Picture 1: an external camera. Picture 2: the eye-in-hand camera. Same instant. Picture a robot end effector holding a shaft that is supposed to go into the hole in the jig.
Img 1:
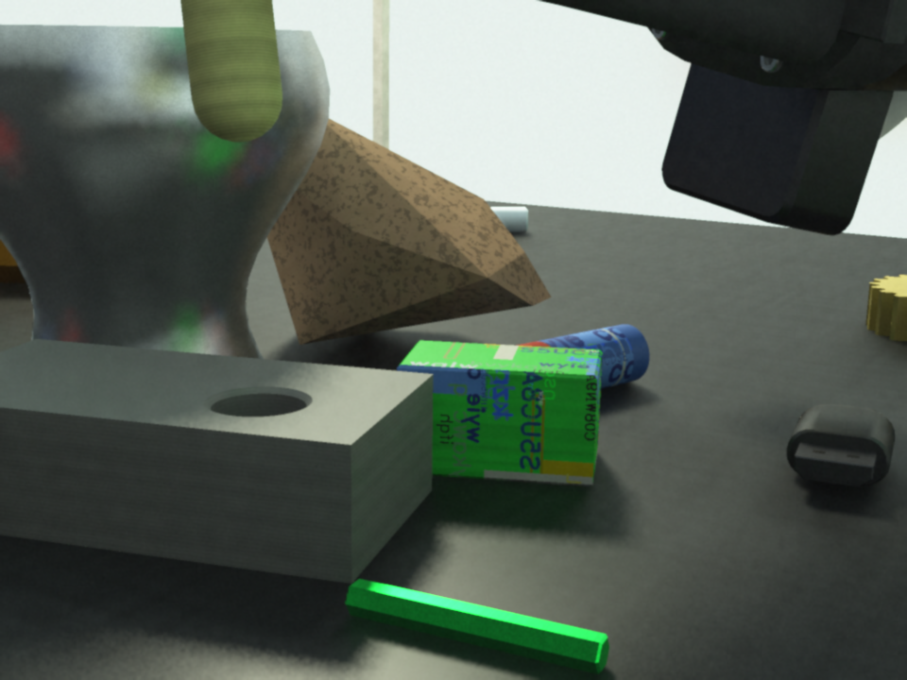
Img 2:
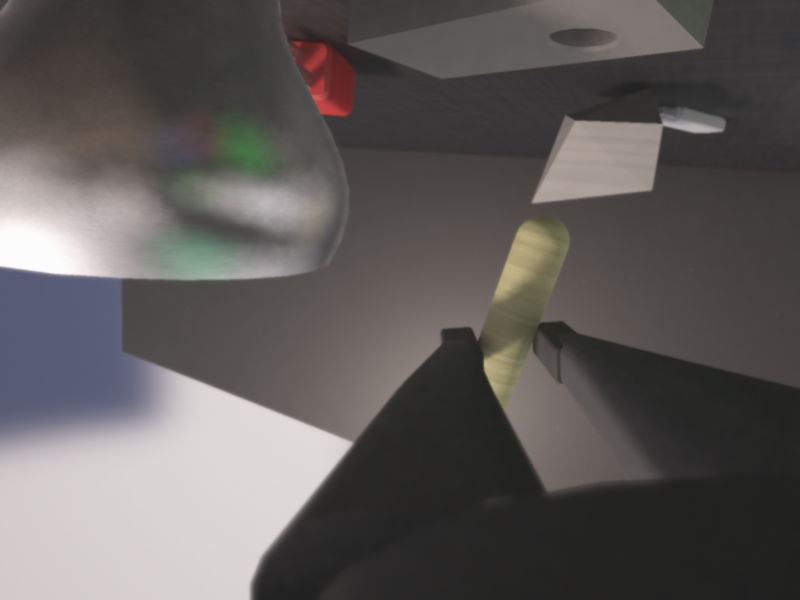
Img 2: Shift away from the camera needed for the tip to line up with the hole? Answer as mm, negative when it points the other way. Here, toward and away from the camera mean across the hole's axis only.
-1.6
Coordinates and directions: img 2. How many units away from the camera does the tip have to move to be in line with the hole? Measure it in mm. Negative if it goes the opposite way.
-1.6
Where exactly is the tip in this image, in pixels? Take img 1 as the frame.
(242, 141)
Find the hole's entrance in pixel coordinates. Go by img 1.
(258, 401)
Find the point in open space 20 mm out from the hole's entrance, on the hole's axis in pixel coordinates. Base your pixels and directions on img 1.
(255, 283)
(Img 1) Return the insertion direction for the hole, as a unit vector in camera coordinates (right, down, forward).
[-0.01, 0.97, 0.24]
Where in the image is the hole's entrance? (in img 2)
(582, 40)
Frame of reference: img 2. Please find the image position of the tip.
(551, 216)
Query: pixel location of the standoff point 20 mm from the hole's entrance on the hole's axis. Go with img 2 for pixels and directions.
(568, 126)
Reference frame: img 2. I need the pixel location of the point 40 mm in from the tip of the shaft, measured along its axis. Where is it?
(500, 353)
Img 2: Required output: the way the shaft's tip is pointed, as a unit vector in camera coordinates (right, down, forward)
[0.30, -0.93, -0.22]
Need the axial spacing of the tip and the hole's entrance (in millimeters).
42.9 mm
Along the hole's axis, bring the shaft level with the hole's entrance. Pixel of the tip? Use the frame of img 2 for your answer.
(579, 43)
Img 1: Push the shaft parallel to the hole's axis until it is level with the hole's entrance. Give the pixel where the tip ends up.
(249, 402)
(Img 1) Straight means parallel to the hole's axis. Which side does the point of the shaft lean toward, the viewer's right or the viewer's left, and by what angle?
The viewer's right, 5°
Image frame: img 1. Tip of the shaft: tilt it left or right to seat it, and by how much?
Left by 5°
